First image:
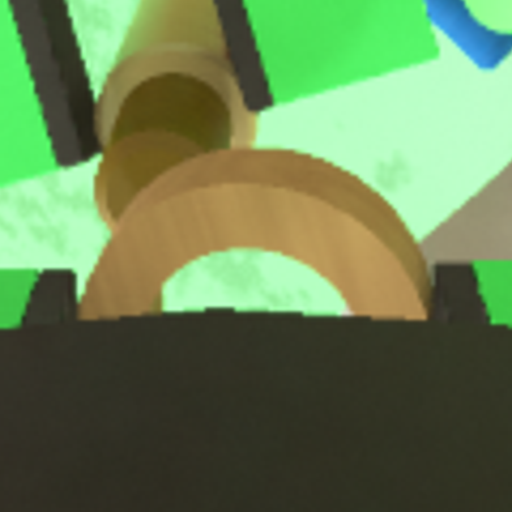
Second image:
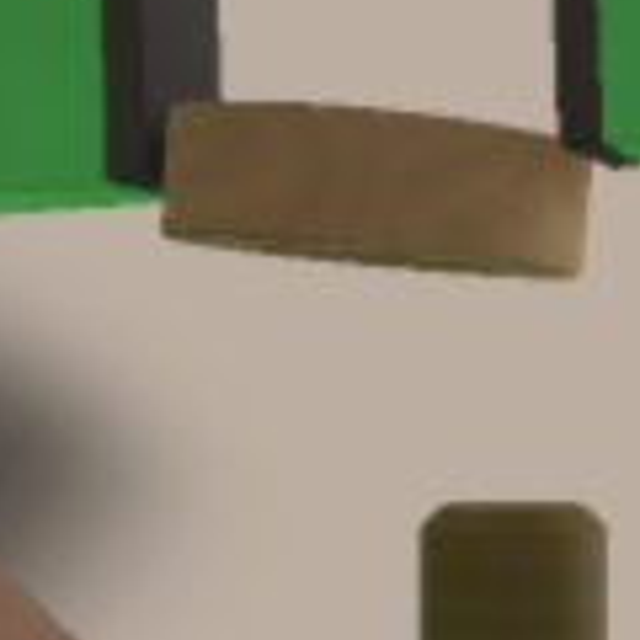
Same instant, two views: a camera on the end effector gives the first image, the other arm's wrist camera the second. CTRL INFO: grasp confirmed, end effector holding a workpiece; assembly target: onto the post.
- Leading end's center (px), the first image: (265,302)
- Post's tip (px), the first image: (155,196)
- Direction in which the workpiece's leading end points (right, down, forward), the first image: [0.13, -0.25, 0.96]
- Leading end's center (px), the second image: (372,259)
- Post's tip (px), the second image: (513,504)
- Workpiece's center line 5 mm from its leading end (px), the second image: (381,160)
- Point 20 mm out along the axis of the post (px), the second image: (513,92)
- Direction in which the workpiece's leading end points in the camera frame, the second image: [-0.09, 0.99, 0.04]
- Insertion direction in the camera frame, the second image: [0.00, 1.00, 0.02]
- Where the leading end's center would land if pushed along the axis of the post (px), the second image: (373,499)
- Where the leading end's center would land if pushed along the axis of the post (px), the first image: (271,225)
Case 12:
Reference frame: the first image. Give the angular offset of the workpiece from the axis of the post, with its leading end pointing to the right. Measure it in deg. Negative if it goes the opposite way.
5
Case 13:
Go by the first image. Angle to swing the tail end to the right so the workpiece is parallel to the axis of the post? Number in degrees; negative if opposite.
5
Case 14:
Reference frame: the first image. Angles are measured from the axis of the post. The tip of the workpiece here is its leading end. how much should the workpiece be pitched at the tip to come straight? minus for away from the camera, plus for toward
-2°
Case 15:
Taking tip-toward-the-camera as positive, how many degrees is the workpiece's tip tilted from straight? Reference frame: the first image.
2 degrees
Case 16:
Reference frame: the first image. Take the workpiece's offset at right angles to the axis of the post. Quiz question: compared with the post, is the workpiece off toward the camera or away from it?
Away from it
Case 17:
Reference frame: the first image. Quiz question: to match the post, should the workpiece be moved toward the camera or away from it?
Toward it
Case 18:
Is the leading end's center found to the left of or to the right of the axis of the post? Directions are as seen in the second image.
Left
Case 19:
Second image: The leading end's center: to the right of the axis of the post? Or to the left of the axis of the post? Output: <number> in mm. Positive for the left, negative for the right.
7
